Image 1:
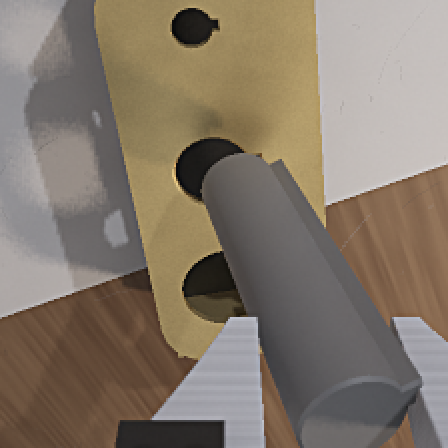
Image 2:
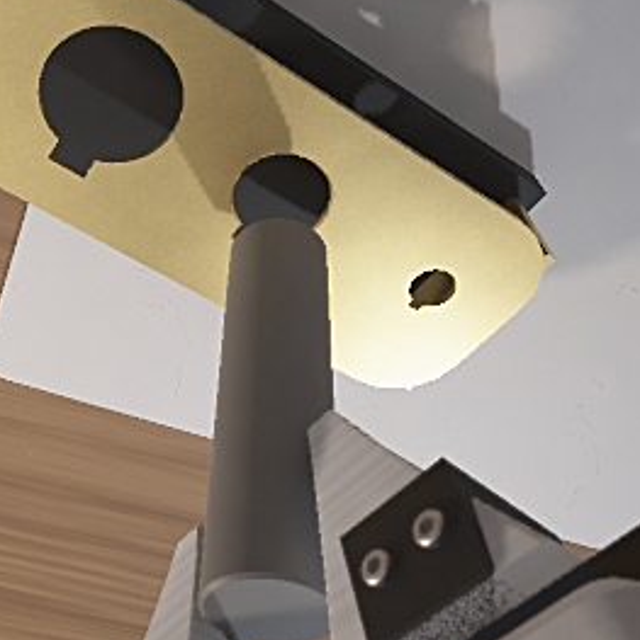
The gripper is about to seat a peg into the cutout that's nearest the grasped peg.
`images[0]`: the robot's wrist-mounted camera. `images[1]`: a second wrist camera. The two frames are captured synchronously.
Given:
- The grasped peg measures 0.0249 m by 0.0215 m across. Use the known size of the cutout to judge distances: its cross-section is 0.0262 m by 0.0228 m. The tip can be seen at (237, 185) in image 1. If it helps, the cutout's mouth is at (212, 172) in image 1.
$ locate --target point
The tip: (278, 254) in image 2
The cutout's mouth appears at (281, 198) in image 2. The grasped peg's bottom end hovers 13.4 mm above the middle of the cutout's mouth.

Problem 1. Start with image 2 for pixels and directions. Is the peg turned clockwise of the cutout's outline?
No.
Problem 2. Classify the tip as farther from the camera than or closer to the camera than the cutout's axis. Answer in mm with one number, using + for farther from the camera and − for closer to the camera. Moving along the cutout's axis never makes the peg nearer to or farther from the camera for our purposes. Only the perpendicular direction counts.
6.4
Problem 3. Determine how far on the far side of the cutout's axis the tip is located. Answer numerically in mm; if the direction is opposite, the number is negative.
6.4
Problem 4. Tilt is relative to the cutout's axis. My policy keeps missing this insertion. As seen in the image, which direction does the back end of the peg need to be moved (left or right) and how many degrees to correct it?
Right, 6 degrees
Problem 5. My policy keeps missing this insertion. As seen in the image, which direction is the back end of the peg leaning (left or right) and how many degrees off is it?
Left, 6 degrees
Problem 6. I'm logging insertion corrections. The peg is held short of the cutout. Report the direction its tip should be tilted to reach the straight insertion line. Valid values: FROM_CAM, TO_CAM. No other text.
FROM_CAM
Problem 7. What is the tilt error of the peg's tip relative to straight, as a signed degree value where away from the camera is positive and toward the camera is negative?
-6°
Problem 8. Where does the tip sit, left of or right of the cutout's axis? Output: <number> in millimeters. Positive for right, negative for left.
-2.5
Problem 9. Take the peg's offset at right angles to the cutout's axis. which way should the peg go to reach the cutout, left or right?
right
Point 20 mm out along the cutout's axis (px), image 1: (218, 209)
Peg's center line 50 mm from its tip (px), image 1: (294, 300)
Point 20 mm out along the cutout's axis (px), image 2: (288, 245)
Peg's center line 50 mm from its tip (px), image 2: (274, 432)
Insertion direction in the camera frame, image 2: [0.06, -0.57, 0.82]
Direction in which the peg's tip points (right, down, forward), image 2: [0.13, -0.65, 0.75]
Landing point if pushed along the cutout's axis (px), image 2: (274, 223)
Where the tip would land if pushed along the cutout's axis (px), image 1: (232, 162)
